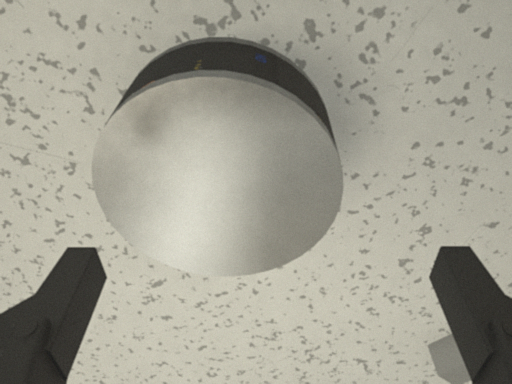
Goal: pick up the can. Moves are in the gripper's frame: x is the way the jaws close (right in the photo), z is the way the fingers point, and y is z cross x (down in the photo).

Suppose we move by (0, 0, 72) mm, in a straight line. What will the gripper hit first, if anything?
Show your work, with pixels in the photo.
Path of the gripper's tip: (266, 263) to (265, 127)
Height above the table: 70 mm to -2 mm
After 35 mm, a finger hits the can at (116, 197).
Answer: The can

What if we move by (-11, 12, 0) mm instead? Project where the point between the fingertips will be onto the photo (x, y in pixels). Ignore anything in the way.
(229, 290)

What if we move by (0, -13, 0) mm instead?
(266, 226)

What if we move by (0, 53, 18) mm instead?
(266, 320)

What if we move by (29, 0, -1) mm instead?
(375, 266)

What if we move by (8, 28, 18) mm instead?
(291, 277)

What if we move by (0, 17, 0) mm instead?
(266, 301)

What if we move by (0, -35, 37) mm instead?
(265, 80)
